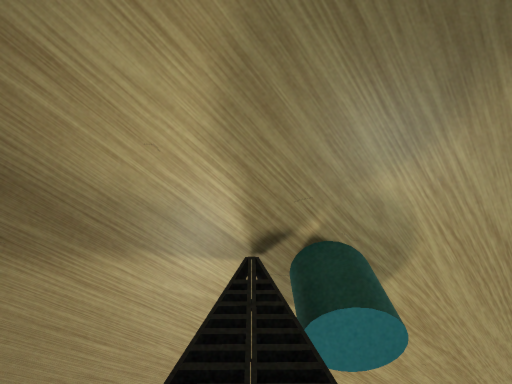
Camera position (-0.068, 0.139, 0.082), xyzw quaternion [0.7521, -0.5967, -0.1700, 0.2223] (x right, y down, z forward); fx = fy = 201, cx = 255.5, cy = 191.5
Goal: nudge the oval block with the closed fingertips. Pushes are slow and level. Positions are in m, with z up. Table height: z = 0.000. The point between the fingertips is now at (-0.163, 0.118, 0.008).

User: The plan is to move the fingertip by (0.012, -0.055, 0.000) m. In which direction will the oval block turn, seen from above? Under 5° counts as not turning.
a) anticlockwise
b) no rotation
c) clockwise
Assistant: c
